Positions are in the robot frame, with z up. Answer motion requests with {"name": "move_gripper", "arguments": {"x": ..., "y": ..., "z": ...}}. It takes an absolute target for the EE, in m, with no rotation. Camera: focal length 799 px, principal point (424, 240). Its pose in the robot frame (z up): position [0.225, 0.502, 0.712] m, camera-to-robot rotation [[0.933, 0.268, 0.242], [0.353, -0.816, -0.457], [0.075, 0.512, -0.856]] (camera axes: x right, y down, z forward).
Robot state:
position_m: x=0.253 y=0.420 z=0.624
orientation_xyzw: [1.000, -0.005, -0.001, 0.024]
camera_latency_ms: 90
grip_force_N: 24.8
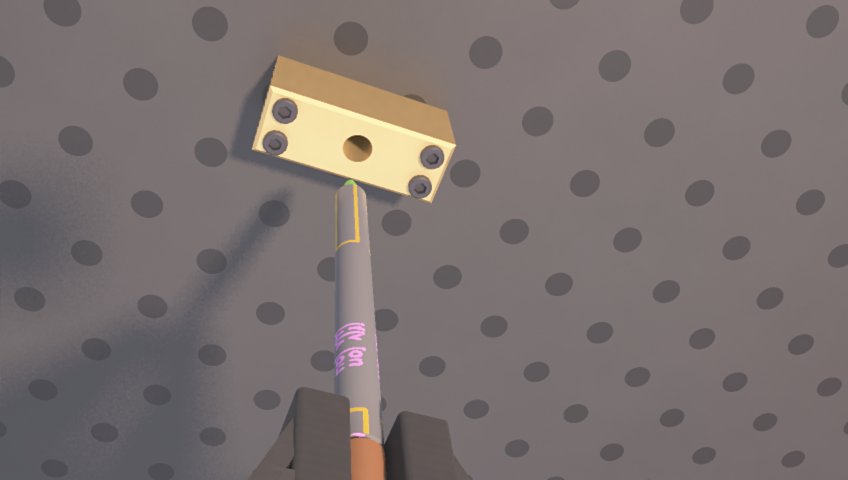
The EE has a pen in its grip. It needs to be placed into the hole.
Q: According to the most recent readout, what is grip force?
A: 24.8 N
